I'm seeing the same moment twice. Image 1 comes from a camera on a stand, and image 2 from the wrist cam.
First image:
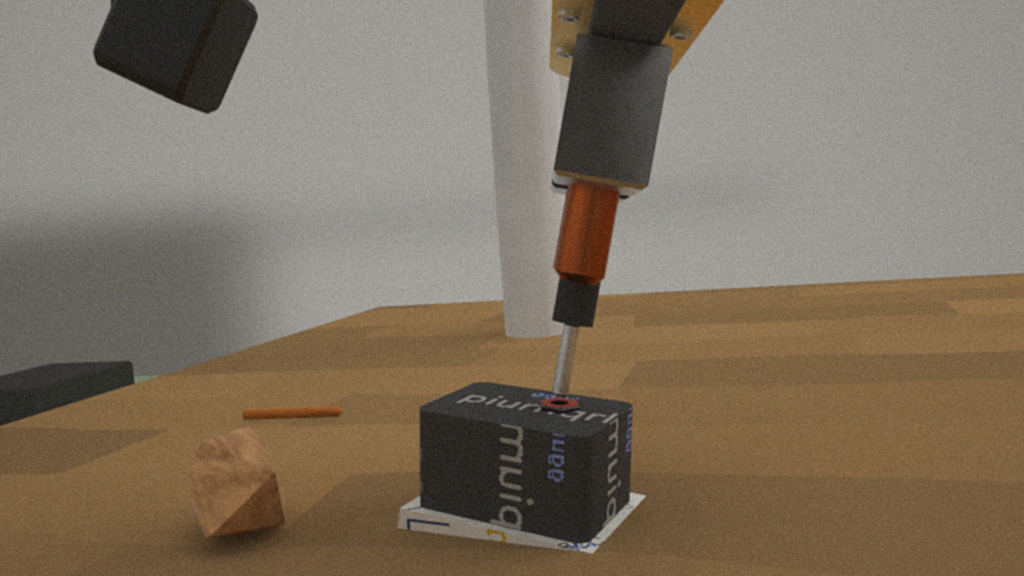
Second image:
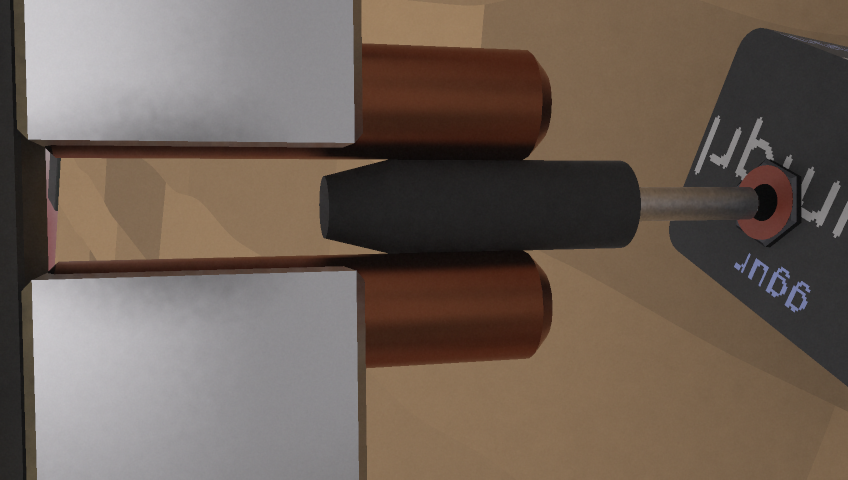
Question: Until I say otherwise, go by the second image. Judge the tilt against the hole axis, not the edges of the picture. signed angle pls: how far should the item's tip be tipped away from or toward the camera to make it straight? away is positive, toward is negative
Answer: +8.6°
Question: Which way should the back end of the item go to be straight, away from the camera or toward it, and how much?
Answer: Toward the camera, 8.6 degrees.
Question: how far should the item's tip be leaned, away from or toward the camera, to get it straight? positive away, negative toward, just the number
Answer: +8.6°
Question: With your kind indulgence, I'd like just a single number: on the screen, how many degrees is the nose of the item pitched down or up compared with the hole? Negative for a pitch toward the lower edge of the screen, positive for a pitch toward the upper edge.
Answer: +6.0°
